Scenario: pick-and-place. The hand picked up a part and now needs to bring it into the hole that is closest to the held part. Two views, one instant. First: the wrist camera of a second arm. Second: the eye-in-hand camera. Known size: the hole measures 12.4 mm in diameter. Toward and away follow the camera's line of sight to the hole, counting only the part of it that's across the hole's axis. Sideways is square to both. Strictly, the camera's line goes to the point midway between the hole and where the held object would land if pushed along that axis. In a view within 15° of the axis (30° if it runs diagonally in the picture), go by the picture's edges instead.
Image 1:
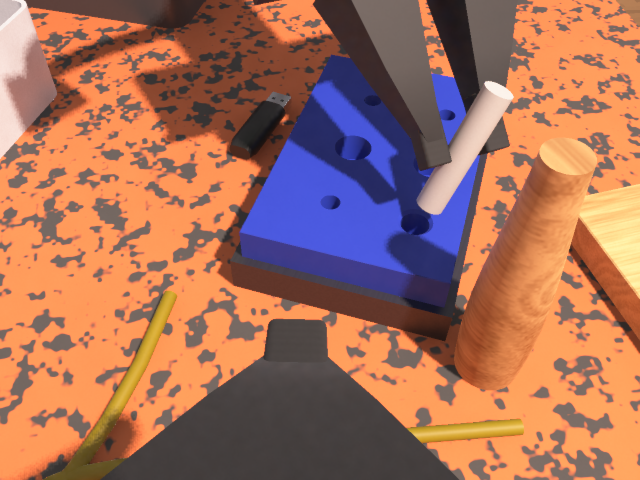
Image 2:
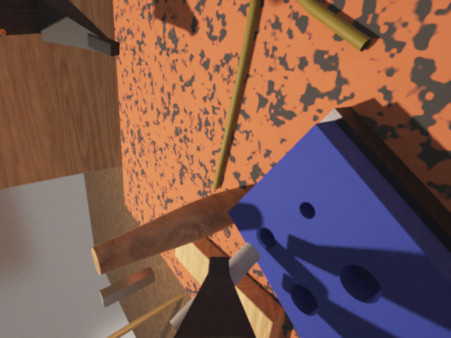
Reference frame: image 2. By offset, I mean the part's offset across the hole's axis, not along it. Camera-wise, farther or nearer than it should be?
Farther

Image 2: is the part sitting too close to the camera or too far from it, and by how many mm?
too far from the camera, 4.2 mm

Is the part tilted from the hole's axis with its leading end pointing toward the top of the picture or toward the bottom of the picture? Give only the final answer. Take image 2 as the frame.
Up

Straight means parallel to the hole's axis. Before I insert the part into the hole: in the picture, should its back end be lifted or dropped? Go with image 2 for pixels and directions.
Lifted

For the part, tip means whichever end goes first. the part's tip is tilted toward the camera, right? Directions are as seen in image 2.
yes

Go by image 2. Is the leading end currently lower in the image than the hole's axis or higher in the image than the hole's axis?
Lower
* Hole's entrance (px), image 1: [415, 221]
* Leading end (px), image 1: [429, 205]
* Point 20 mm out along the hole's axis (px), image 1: [421, 188]
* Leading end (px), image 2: [252, 250]
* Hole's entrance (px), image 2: [265, 238]
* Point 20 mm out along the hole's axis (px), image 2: [241, 252]
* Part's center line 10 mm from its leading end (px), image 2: [241, 262]
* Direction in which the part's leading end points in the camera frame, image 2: [0.70, -0.55, 0.46]
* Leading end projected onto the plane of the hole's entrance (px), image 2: [263, 244]
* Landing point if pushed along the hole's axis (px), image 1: [426, 220]
